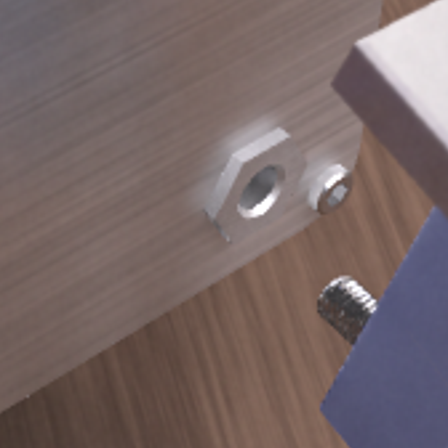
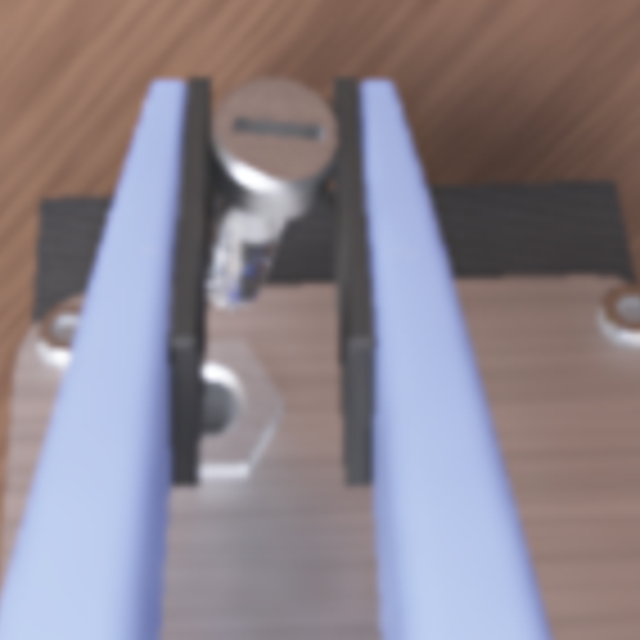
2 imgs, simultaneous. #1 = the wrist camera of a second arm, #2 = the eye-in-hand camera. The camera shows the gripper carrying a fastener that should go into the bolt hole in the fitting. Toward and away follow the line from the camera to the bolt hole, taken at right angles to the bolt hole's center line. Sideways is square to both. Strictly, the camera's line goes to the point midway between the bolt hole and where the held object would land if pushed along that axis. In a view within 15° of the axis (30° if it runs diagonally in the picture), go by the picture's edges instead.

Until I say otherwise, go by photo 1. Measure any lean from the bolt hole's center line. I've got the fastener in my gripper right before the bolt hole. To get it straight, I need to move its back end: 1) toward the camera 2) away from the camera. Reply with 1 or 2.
2
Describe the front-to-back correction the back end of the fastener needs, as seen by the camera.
Leaning away from the camera
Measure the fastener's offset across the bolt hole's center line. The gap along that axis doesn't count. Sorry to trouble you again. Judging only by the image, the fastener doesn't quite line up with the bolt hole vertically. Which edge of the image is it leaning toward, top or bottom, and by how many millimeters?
Bottom, 4.6 mm
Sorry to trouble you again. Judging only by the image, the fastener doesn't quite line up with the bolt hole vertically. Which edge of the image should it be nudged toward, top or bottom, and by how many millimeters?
Top, 4.6 mm
